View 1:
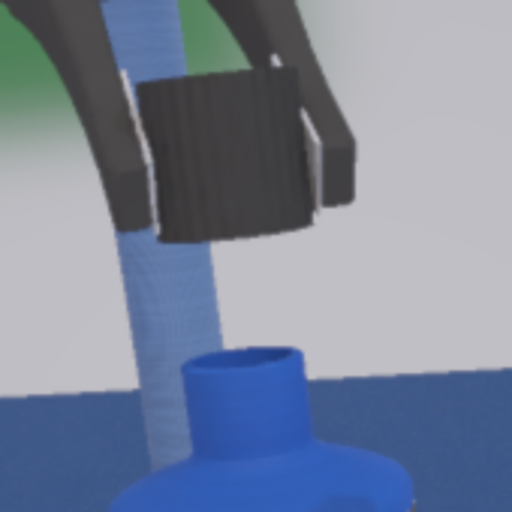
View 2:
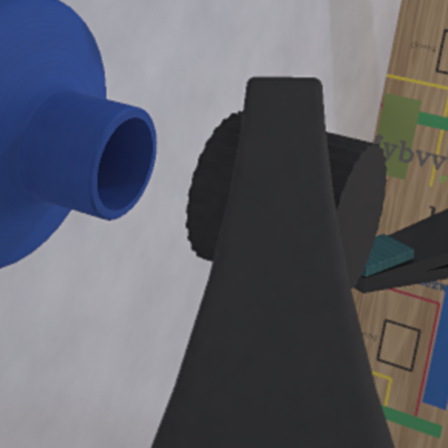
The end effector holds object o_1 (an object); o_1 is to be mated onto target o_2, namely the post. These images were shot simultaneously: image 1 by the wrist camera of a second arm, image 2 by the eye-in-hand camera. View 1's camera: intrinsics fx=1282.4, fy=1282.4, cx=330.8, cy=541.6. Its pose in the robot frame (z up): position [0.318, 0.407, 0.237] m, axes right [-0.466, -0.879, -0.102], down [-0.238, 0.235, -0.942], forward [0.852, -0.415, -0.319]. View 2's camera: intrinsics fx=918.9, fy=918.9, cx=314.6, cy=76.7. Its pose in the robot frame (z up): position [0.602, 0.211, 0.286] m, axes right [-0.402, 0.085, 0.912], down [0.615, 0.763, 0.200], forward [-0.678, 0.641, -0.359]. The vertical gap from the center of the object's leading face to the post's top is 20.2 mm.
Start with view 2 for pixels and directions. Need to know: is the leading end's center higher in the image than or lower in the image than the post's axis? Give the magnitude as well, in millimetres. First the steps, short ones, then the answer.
Leading end at x=225, y=184, post at x=126, y=164
Gap along the axis ≈ 20.2 mm
Pushed straight on, it lands at x=125, y=157
Its miss has a component of 6.4 px toward the top of the picture
Scale that way ≈ 5.71 px/mm
Offset = 6.4 / 5.71 = 1.1 mm
Final answer: 1.1 mm higher

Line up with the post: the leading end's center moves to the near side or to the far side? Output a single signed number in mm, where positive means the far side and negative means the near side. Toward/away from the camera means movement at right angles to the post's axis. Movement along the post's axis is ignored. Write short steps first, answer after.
View 2: leading end at x=225, y=184, post at x=126, y=164
View 1: leading end at x=235, y=233, post at x=242, y=357
Let g be the gap along the axis, d the offset away from view 2's camera, and s the offset downward in view 2
s ≈ -1.1 mm
In view 2 it looks 16.8 mm out along the axis: 0.86 g + 0.51 d = 16.8
In view 1 it looks 19.9 mm out along the axis: 0.98 g - 0.15 d + 0.08 s = 19.9
Solving: g = 20.2 mm, d = -1.2 mm
Final answer: 1.2

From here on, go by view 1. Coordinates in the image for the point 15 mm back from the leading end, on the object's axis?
x=223, y=136

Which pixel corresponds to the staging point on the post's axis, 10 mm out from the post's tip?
x=234, y=297

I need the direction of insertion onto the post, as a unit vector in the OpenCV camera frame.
[0.10, 0.94, 0.32]

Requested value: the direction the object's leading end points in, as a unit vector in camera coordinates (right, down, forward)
[0.10, 0.94, 0.32]

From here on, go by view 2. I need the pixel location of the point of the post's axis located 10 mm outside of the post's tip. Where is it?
x=174, y=177

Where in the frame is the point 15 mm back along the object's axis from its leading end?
x=306, y=207

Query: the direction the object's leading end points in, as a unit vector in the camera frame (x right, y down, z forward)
[-0.91, -0.20, 0.36]

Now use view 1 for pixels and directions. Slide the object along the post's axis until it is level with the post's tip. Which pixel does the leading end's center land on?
x=250, y=356
